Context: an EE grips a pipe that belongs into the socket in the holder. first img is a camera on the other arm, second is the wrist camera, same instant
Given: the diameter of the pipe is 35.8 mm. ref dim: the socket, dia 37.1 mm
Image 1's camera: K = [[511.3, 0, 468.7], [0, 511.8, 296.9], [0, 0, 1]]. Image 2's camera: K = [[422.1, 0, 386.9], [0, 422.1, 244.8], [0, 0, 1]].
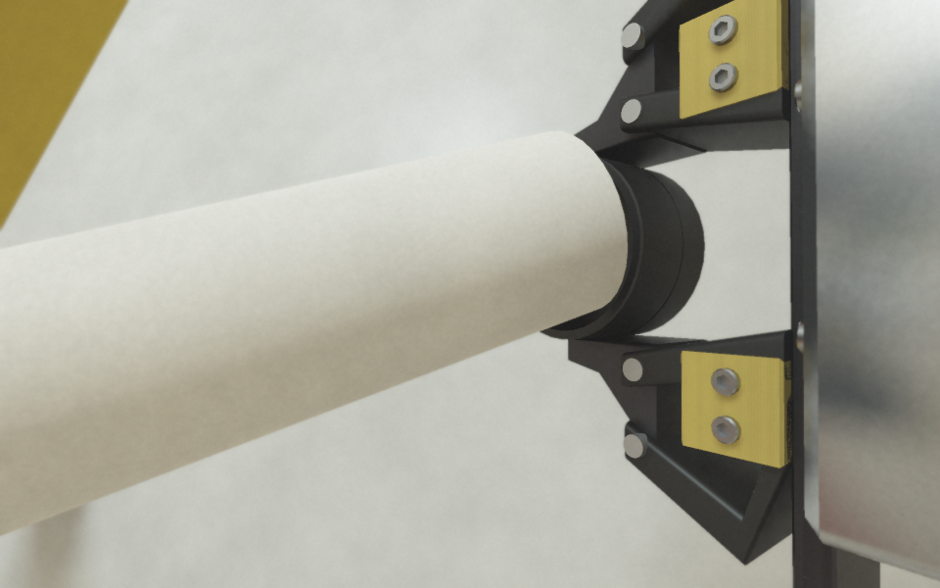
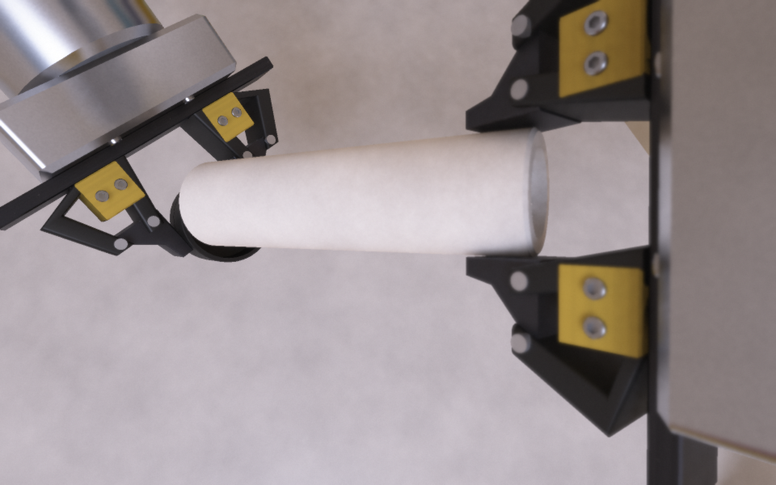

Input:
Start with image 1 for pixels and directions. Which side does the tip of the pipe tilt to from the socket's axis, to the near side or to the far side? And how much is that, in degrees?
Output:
near side, 12 degrees
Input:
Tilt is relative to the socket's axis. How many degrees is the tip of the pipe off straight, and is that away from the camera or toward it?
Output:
12°, toward the camera
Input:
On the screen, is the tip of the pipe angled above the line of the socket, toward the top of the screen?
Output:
Yes
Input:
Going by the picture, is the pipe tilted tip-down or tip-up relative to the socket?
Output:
tip-up
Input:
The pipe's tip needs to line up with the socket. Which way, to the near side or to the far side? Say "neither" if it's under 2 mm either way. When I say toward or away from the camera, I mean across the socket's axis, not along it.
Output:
far side
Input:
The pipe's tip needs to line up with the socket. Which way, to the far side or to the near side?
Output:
far side
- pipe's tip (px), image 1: x=563, y=224
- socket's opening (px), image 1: x=561, y=247
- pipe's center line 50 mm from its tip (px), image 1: x=311, y=299
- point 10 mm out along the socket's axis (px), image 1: x=528, y=244
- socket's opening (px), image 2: x=229, y=217
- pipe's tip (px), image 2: x=217, y=204
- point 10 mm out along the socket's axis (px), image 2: x=236, y=216
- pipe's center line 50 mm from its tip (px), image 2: x=308, y=200
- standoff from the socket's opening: 9.4 mm
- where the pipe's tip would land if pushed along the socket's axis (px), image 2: x=210, y=205
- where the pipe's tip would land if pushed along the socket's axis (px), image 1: x=594, y=228
